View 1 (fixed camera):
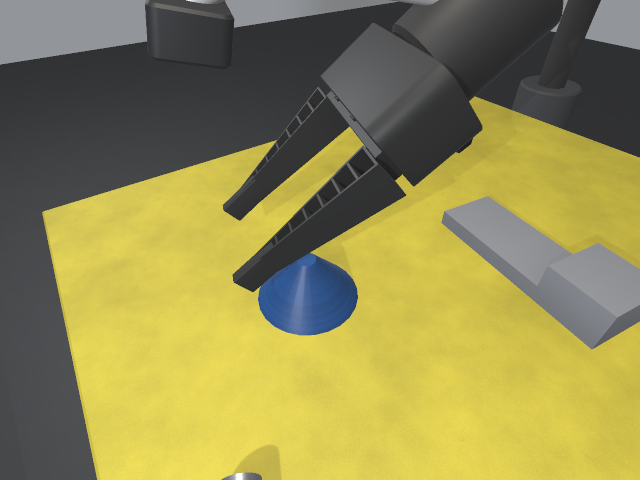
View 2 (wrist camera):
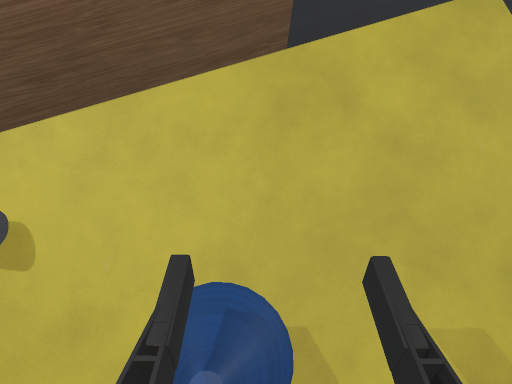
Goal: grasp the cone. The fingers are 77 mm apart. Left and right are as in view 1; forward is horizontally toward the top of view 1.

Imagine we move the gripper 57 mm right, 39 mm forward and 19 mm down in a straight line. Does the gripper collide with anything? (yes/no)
yes
